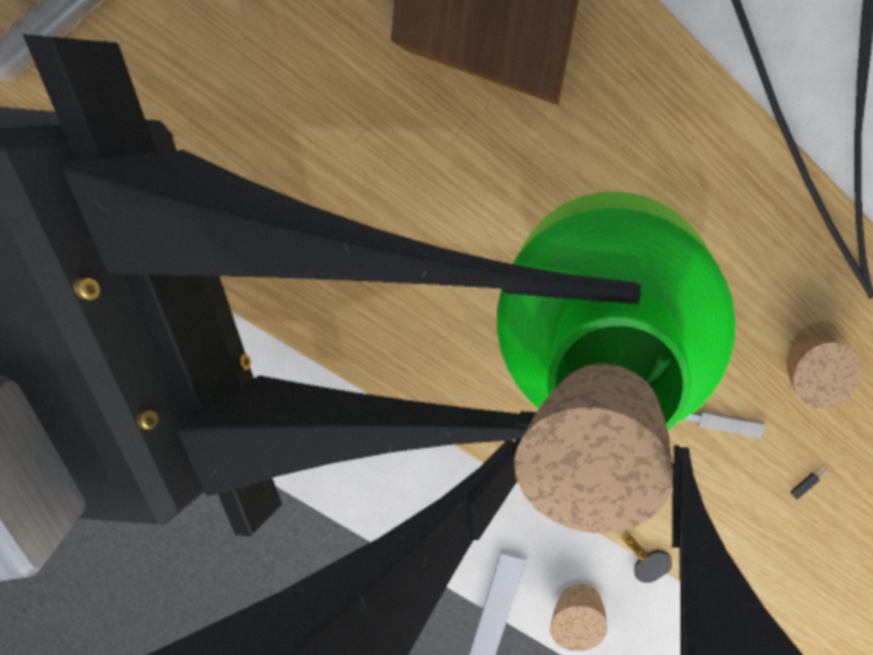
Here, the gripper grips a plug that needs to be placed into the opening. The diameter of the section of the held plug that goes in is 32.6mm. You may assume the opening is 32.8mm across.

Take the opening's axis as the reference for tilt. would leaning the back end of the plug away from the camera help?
no

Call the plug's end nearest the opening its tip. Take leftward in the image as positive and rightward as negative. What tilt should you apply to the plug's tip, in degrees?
6°

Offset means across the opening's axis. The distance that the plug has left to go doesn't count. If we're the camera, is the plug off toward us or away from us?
away from us

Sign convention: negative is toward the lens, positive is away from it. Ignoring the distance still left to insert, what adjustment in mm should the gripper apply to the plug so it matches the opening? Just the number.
-4.8

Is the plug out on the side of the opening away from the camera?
Yes

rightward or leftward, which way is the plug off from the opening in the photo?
leftward
